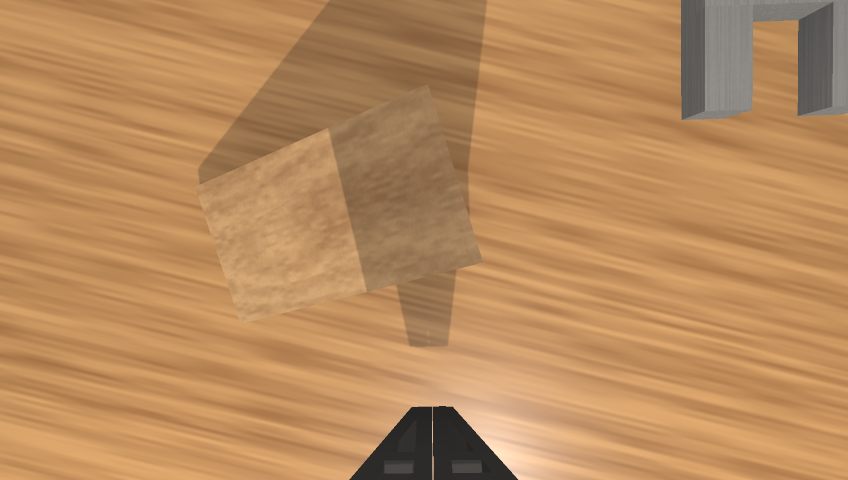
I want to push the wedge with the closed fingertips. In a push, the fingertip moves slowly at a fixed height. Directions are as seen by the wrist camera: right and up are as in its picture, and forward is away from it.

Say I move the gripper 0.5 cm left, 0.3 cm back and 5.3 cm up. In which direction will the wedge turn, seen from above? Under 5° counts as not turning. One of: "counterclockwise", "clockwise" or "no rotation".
counterclockwise
